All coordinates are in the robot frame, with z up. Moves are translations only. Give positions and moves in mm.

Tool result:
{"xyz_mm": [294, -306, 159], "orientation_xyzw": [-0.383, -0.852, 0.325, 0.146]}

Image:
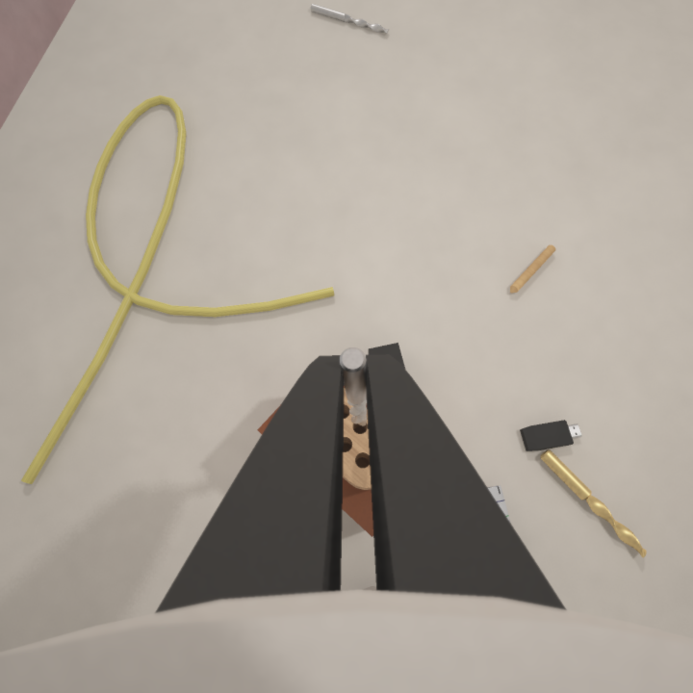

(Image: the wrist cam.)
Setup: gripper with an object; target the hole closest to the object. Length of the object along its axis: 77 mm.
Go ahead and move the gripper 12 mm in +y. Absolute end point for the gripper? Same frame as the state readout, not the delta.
[294, -294, 159]
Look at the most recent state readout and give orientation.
[-0.383, -0.852, 0.325, 0.146]
